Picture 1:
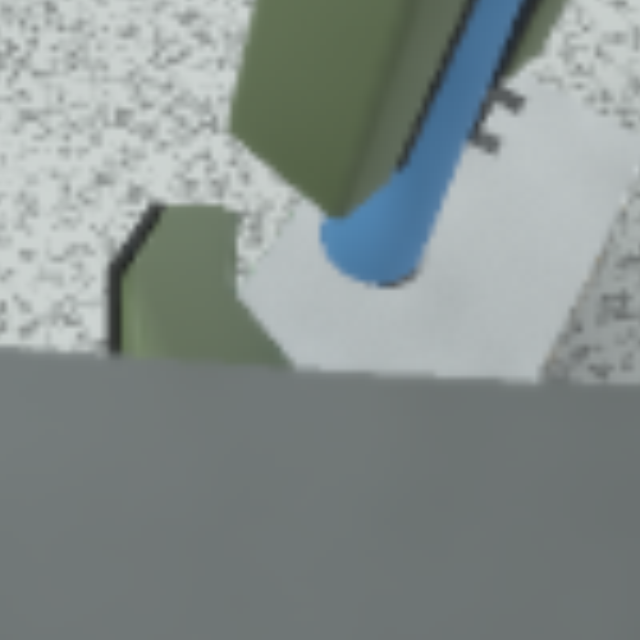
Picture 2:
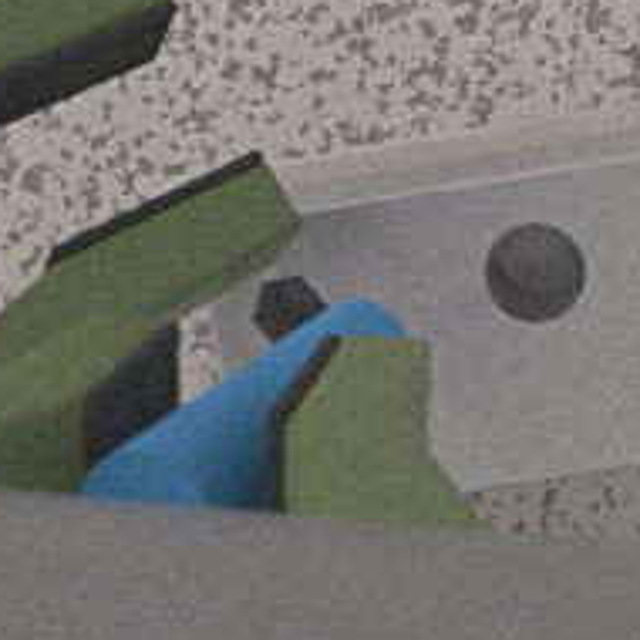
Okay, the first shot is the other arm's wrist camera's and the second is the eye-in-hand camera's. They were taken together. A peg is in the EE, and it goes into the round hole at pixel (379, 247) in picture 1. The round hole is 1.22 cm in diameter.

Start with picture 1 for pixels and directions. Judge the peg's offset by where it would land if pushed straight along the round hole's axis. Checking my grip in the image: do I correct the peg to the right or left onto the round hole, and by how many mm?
Right, 1.2 mm
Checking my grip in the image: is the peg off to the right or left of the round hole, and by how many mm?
Left, 1.2 mm
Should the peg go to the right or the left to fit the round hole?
It should go to the right.
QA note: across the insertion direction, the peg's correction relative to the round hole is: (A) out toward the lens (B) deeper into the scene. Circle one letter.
B
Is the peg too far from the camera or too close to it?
Too close to the camera, by 17.7 mm.
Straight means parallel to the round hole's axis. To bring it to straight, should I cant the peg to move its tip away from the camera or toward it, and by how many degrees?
Tip toward the camera, 7.5°
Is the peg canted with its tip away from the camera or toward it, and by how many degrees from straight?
Tip away from the camera, 7.5°
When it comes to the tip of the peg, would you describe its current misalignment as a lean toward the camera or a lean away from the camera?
Away
